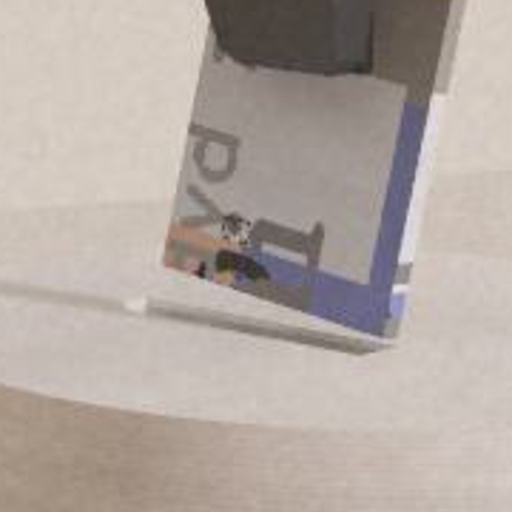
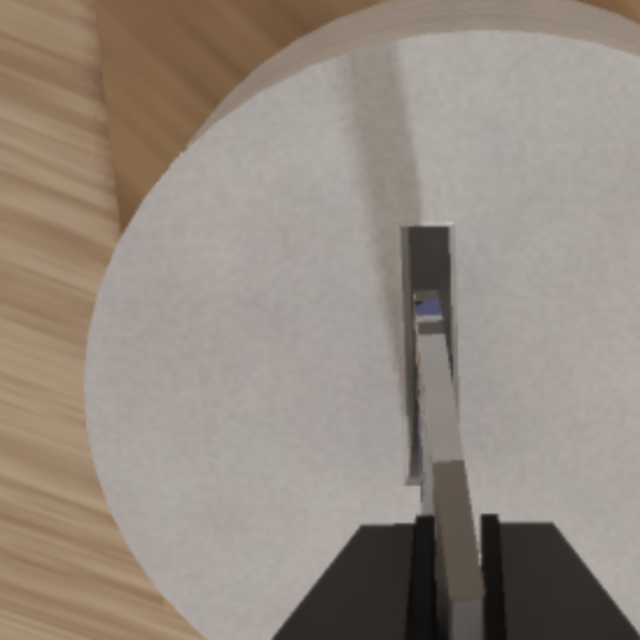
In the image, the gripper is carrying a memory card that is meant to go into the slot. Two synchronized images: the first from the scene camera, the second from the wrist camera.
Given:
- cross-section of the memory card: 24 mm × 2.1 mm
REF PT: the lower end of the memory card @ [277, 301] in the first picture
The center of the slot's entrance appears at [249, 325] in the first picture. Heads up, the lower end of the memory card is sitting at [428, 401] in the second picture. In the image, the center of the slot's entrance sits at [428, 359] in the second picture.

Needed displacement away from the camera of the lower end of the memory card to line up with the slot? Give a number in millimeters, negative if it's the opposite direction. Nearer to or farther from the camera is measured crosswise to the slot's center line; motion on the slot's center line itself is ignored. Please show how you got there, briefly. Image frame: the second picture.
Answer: The second picture: leading end at [428, 401], slot at [428, 359]
The first picture: leading end at [277, 301], slot at [249, 325]
Let g be the gap along the axis, d the offset away from the second picture's camera, and s the offset to the right in the second picture
s ≈ 0.3 mm
In the second picture it looks 3.7 mm out along the axis: 0.52 g + 0.86 d = 3.7
In the first picture it looks 2.1 mm out along the axis: 0.98 g - 0.14 d + 0.15 s = 2.1
Solving: g = 2.5 mm, d = 2.8 mm
Answer: -2.8
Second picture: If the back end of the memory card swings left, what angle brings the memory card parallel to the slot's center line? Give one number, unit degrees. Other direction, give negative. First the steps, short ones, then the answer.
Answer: Leading end at [428, 401]
20 mm back along its center line: [450, 581]
If it were straight, that would be at [420, 559]
The difference has a component of 31.4 px right
At about 13.74 px/mm, that's 31.4 / 13.74 = 2.3 mm
Its back end leans asin(2.3 / 20) = 7° that way, so its leading end points left
Answer: 7
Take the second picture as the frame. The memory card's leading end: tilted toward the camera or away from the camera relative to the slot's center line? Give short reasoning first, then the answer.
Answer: If it were straight, the memory card would be seen about 33° from end-on
It's seen about 39° from end-on
Its back end leans 39 - 33 = 6° away from the camera, so its leading end points toward the camera
Answer: Toward
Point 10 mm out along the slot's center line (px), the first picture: [254, 209]
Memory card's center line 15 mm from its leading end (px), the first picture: [312, 129]
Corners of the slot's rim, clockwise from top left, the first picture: [112, 305], [146, 298], [390, 346], [358, 354]
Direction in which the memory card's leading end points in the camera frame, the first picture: [-0.21, 0.97, 0.13]
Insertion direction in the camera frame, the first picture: [-0.06, 0.98, 0.17]
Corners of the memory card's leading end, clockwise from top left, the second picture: [413, 290], [437, 288], [442, 501], [420, 503]
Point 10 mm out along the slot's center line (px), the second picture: [424, 423]
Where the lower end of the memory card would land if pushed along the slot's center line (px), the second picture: [429, 385]
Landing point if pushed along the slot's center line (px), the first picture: [276, 330]
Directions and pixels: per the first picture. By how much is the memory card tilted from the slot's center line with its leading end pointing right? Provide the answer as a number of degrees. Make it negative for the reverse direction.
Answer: -9
